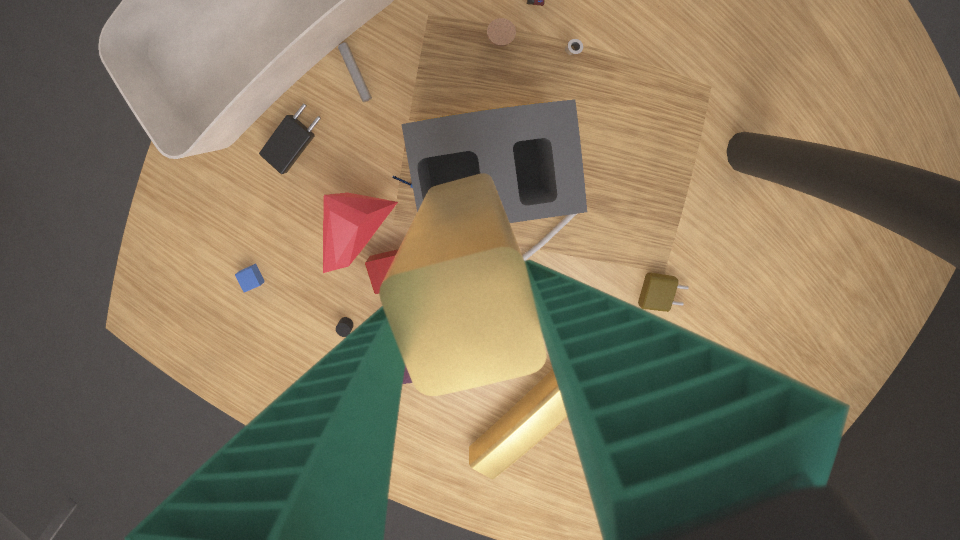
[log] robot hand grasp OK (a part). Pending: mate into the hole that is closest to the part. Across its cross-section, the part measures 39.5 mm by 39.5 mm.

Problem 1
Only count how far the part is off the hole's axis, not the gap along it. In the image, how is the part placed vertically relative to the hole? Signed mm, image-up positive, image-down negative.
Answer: -10.1 mm
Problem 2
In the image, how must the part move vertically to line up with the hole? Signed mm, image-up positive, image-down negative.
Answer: +10.1 mm
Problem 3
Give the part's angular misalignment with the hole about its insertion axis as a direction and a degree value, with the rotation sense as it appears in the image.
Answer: anticlockwise 6 deg
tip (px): (466, 211)
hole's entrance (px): (451, 184)
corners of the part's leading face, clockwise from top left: (424, 188), (490, 170), (507, 234), (443, 251)
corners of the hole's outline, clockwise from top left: (415, 159), (476, 149), (485, 209), (426, 218)
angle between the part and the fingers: 0°
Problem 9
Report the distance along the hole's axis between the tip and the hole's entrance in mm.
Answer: Unclear when looking along the axis: about 32 to 63 mm. A side view would help.
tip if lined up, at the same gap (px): (448, 195)
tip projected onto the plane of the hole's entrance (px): (466, 199)
